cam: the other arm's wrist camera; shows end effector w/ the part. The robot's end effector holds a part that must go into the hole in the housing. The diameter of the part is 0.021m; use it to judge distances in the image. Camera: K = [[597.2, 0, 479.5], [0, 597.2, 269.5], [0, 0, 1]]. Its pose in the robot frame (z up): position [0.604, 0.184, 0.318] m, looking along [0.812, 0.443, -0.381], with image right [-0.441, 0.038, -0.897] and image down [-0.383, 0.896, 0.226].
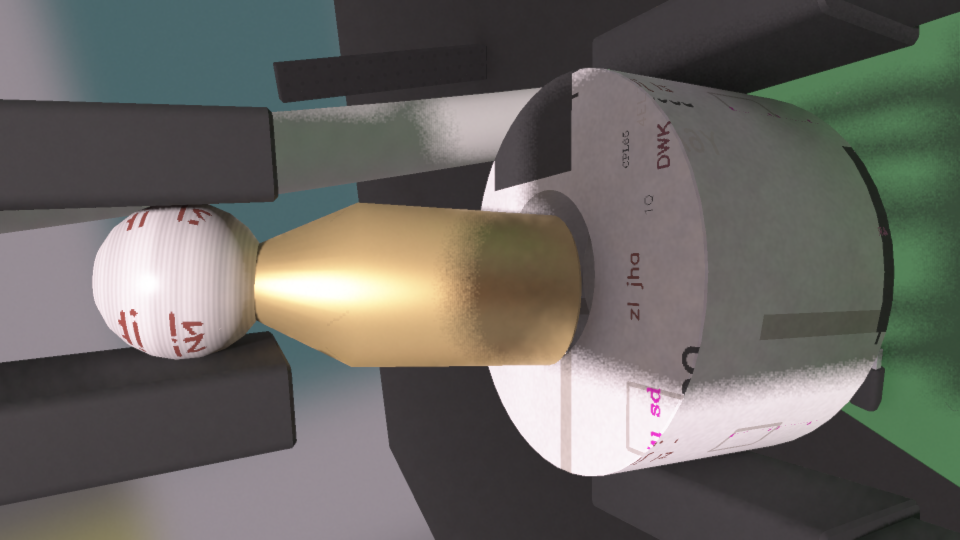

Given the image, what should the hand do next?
Tilt the part's tail end 2.1° down in the image and 9.2° closer to the camera, pivoting on its leading end. Shift the part 2.3 mm up in the image and 4.4 mm farther from the camera. Then push it straight in.

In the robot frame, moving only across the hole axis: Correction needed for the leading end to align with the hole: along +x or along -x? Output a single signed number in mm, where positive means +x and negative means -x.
5.0

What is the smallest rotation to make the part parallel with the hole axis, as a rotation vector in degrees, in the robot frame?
[2, -9, -2]

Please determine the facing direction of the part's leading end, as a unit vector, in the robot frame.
[-0.21, 0.19, -0.96]

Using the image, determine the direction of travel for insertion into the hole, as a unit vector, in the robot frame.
[-0.05, 0.22, -0.97]
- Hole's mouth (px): [544, 274]
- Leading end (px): [550, 289]
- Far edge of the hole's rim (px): [505, 275]
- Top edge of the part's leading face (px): [552, 219]
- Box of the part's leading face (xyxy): [525, 219, 581, 361]
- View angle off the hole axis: 58.6°
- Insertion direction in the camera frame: [0.91, 0.00, 0.43]
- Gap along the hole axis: 1.8 mm
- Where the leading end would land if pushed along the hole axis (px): [561, 289]
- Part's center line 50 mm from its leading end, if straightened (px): [146, 295]
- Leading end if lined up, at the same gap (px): [534, 274]
